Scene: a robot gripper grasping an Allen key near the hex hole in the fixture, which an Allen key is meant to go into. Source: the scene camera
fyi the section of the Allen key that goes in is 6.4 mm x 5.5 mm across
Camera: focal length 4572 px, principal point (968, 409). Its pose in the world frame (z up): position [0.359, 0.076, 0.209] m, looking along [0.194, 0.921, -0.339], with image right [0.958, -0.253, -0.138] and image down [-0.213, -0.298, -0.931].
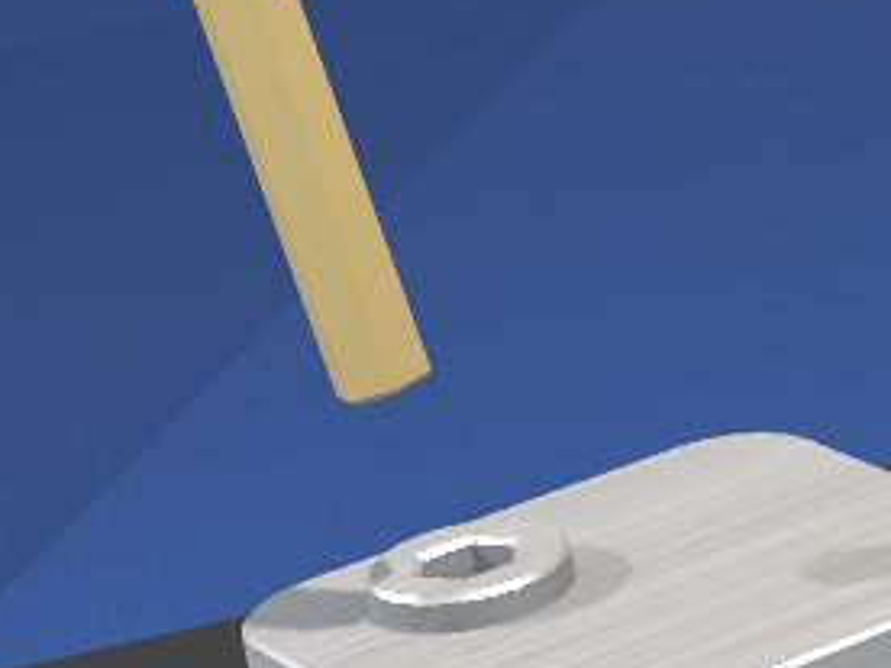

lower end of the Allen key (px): (386, 388)
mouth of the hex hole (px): (466, 557)
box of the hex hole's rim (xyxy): [420, 538, 513, 576]
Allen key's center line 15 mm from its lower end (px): (305, 163)
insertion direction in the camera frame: [0.14, 0.93, 0.34]
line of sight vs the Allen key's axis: 78.8°
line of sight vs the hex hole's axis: 69.4°
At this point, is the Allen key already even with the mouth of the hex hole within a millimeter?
no
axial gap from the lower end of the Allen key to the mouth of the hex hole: 13.0 mm
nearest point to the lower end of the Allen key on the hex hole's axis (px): (430, 367)
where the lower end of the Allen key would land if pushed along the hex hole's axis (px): (423, 580)
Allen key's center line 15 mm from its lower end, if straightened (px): (341, 160)
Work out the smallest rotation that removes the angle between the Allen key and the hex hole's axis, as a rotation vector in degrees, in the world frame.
[8, 8, 0]
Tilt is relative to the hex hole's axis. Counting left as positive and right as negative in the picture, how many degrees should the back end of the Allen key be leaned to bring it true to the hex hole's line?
-8.6°
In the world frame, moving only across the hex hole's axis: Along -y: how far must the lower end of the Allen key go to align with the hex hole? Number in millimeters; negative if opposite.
-2.3
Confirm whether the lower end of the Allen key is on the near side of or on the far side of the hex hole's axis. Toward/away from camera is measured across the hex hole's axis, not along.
near side
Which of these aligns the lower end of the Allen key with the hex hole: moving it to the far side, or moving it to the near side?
far side
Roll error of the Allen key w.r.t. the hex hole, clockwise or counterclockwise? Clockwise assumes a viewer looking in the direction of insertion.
counterclockwise
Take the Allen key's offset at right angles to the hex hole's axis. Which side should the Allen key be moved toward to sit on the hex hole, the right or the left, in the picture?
right
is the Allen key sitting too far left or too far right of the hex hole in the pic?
too far left
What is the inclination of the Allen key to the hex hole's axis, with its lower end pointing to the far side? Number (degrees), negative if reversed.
-6.9
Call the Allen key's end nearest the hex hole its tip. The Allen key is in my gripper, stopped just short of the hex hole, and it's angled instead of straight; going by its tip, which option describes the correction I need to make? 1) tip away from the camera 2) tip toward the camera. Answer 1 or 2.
1
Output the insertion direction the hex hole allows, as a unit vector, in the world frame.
[0.00, 0.00, -1.00]
